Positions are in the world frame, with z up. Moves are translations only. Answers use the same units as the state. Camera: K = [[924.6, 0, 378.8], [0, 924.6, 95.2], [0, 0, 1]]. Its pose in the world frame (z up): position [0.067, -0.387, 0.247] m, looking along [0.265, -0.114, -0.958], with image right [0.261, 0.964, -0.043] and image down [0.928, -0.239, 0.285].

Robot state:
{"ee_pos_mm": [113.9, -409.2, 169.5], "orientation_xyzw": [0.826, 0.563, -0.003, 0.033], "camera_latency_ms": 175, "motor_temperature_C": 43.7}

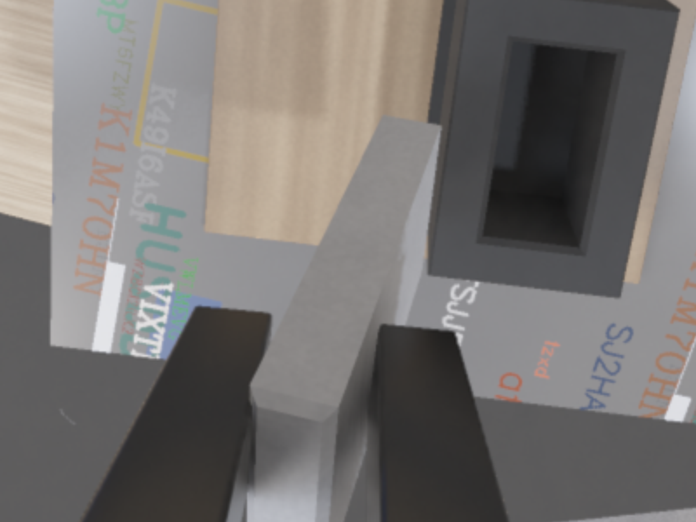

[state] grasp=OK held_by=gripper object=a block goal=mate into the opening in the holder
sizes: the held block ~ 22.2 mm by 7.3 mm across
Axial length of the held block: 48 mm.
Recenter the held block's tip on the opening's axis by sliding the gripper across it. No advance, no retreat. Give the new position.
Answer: [117.7, -389.7, 169.5]

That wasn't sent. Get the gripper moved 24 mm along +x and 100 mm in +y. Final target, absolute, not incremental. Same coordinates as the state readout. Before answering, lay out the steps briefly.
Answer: Now at [113.9, -409.2, 169.5]
Move by [24.0, 100.0, 0.0]
x: 113.9 + 24.0 = 137.9
y: -409.2 + 100.0 = -309.2
z: 169.5 + 0.0 = 169.5
Final answer: [137.9, -309.2, 169.5]
